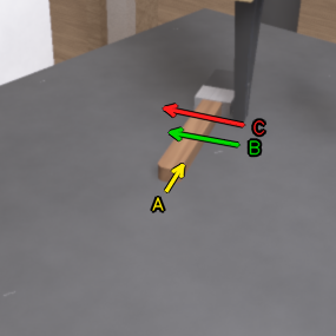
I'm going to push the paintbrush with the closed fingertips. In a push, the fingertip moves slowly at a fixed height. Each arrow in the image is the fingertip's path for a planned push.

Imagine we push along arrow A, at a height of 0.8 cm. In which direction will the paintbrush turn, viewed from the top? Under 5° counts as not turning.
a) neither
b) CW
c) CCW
a
